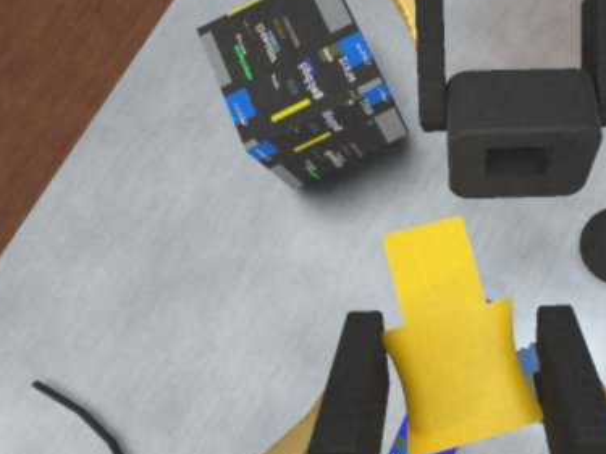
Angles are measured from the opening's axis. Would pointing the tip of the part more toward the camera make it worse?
Yes

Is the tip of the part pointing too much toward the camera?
Yes

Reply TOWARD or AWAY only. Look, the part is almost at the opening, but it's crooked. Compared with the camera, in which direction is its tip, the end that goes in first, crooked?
TOWARD

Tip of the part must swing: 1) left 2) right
2

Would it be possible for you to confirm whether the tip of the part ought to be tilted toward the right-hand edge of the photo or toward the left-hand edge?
It ought to be tilted toward the right-hand edge.

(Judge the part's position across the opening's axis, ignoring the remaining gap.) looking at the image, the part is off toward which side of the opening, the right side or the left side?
the left side

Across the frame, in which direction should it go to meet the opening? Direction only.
right

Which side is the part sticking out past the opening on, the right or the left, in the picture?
left

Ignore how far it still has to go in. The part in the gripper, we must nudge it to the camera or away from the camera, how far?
Away from the camera, 20 mm.

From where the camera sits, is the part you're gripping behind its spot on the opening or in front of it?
In front

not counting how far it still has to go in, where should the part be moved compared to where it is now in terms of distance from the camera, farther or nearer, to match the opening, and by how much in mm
farther, 20 mm
